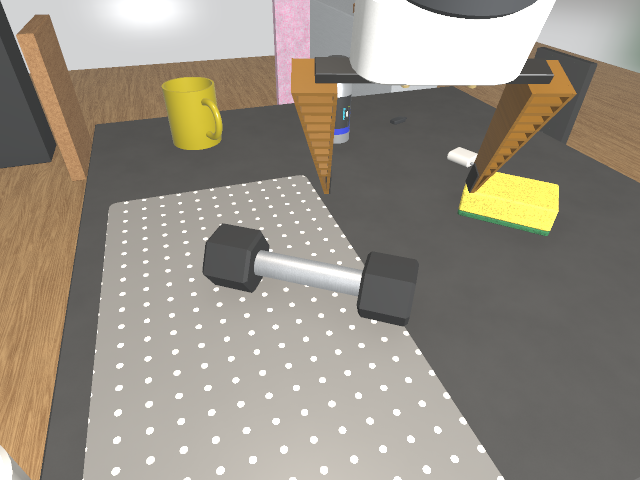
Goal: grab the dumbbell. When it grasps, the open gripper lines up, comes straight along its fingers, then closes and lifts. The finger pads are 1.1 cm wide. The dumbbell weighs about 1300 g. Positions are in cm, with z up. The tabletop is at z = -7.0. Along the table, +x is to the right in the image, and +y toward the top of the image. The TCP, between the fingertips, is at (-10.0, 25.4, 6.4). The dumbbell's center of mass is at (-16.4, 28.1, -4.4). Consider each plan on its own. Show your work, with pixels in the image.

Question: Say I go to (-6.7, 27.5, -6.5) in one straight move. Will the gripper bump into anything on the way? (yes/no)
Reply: Path of the gripper's tip: (398, 187) to (412, 295)
Height above the table: 13.4 cm to 0.5 cm
After 10.0 cm, a finger hits the dumbbell at (354, 275).
Answer: yes

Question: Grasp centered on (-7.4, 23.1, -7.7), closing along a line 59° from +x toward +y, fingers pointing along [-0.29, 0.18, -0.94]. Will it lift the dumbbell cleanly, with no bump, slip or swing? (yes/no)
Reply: Open fingertips: (388, 382) and (430, 305)
Their height above the table: -0.7 cm
Way in: a finger hits the table at (398, 383).
Answer: no
